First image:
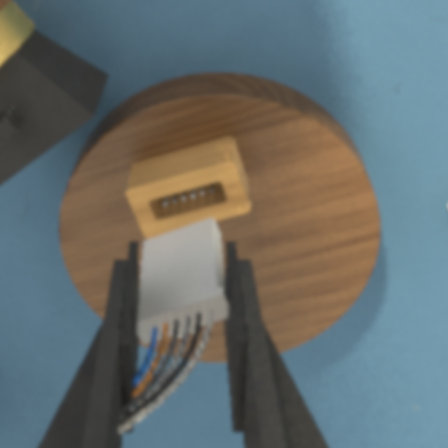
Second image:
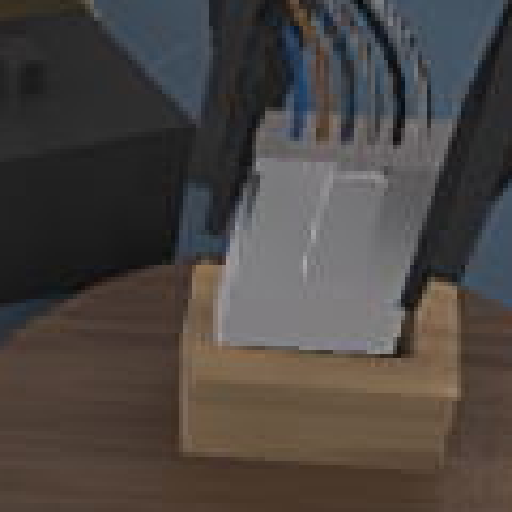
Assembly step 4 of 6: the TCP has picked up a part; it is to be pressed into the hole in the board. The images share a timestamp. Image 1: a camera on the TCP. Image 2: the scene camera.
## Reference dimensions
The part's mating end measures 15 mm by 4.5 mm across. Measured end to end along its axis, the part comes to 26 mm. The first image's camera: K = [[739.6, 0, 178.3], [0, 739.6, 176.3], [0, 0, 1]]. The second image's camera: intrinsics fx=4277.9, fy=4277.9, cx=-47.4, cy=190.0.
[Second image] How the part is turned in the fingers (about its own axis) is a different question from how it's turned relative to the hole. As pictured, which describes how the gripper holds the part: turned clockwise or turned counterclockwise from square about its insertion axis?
It's held turned counterclockwise from square.

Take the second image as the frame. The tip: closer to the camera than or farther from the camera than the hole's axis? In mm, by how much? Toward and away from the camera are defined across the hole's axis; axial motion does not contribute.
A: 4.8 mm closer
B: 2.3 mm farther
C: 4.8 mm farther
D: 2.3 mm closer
A

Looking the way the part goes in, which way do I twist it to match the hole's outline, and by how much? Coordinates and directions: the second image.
Clockwise, 3°

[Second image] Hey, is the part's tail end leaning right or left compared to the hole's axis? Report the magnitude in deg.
3° right
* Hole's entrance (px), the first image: (188, 201)
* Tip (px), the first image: (181, 237)
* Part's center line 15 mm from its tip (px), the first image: (182, 282)
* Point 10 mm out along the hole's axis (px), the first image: (186, 228)
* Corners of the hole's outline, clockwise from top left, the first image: (147, 201), (220, 180), (228, 201), (156, 221)
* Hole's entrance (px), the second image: (325, 329)
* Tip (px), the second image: (303, 329)
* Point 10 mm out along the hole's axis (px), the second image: (340, 258)
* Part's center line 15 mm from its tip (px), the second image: (334, 221)
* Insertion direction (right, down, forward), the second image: [-0.06, 0.62, 0.78]
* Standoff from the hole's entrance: 5.6 mm
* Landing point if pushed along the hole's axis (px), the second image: (295, 368)
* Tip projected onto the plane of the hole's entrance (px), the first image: (183, 222)
